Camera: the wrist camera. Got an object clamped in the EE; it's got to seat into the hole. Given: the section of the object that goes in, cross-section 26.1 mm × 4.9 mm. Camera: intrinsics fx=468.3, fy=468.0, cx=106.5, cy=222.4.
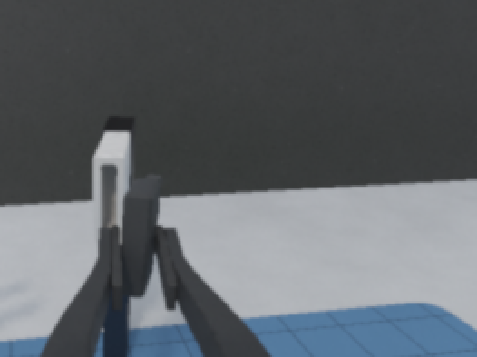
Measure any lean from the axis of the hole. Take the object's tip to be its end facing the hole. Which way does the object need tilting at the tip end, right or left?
Left

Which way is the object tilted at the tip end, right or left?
Right

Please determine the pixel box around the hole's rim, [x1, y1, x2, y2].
[100, 164, 117, 237]

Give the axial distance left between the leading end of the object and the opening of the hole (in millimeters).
5.2 mm

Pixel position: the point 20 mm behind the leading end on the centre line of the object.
(143, 228)

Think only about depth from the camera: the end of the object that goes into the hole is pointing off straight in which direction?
Away from the camera

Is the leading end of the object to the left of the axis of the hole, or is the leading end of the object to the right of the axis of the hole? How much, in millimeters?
Right, 15.2 mm

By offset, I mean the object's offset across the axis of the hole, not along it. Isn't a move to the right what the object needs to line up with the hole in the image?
No

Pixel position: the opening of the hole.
(108, 201)

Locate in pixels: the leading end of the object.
(152, 209)

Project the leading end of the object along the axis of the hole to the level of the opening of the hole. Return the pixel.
(152, 203)

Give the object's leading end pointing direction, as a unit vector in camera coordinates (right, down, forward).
[0.22, -0.31, 0.92]

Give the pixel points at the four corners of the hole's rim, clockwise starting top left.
(100, 164), (117, 164), (116, 237), (100, 236)

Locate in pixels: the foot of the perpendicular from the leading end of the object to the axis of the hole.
(107, 207)

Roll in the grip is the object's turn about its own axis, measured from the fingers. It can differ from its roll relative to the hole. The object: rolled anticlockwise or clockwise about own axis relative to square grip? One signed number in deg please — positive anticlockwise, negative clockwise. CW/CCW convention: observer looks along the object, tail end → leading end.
-3
